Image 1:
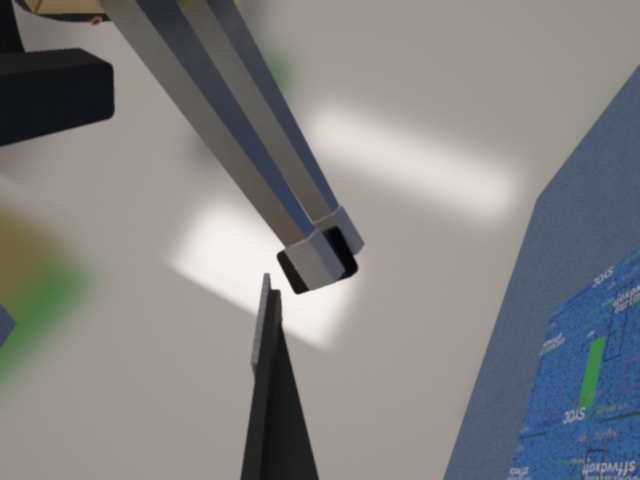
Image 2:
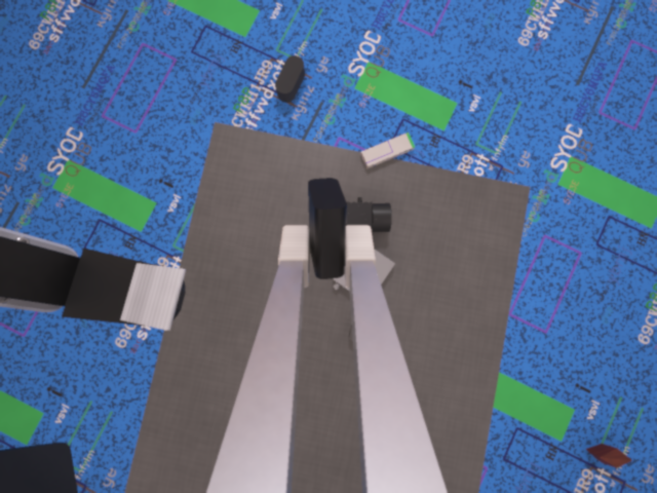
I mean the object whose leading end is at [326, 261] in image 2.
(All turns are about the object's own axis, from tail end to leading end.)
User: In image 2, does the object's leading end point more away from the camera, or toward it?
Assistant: away
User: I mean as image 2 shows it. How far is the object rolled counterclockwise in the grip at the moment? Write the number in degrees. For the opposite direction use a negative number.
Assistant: 9
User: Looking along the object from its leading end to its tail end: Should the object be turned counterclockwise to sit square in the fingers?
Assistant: yes
